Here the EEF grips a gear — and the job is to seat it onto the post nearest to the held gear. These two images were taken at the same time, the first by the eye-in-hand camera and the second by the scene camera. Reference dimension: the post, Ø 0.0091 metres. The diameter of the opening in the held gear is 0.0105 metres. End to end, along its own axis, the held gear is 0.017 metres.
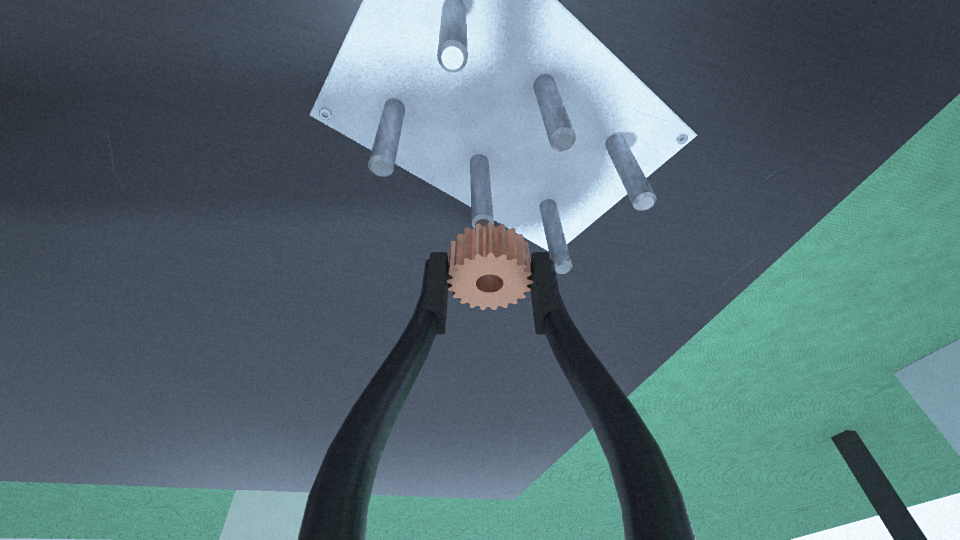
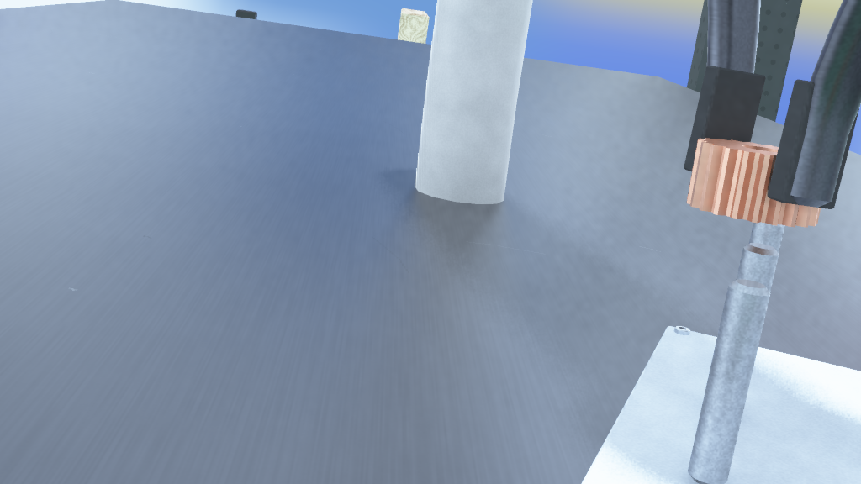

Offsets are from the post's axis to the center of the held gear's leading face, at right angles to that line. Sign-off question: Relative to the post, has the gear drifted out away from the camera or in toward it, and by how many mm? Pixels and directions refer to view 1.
Out away from the camera, 7.3 mm
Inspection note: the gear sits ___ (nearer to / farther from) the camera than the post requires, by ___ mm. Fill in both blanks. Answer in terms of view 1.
Farther from, 7.3 mm
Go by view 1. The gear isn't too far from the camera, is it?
Yes, it is.
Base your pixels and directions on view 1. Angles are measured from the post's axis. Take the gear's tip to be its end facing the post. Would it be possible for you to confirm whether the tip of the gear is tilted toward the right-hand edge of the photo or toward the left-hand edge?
It is tilted toward the right-hand edge.
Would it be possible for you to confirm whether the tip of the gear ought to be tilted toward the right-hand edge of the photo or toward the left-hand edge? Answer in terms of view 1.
It ought to be tilted toward the left-hand edge.
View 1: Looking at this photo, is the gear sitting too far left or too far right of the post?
It's sitting too far right.
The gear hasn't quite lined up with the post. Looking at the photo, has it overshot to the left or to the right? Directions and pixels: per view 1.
It has overshot to the right.
